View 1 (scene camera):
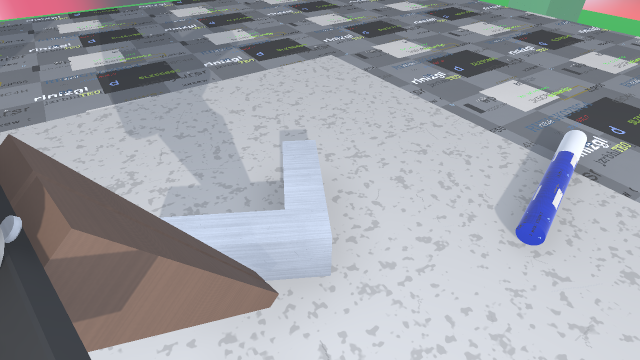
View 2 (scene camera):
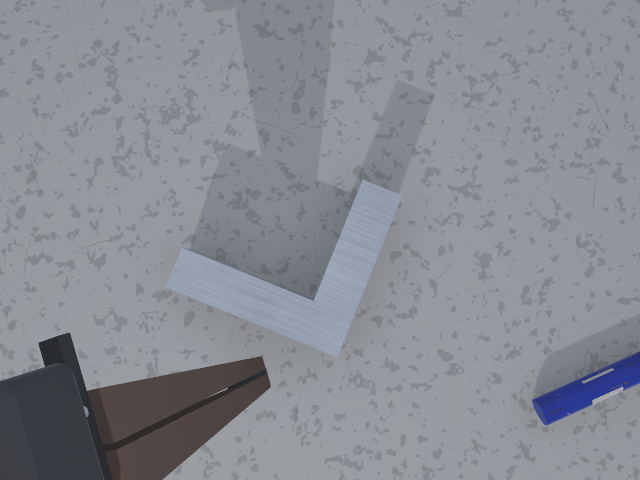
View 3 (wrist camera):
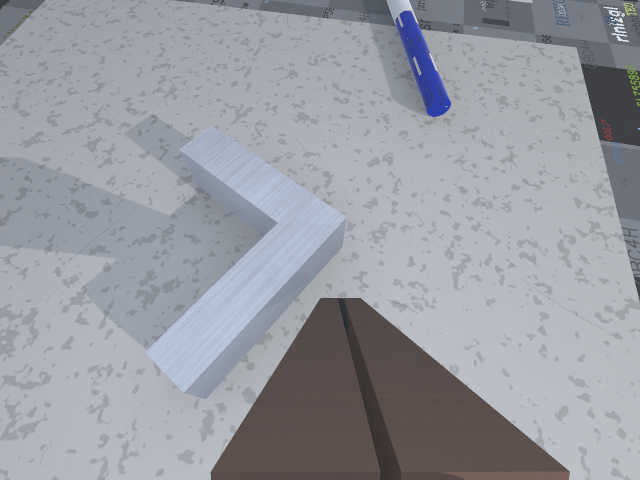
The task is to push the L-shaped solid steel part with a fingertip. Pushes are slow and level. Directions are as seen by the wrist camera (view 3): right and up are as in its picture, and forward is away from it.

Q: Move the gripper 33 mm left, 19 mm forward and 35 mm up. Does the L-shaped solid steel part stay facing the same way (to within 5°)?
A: No.

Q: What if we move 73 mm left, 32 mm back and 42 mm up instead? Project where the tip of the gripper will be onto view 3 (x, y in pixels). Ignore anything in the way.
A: [137, 202]

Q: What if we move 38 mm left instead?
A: [253, 304]
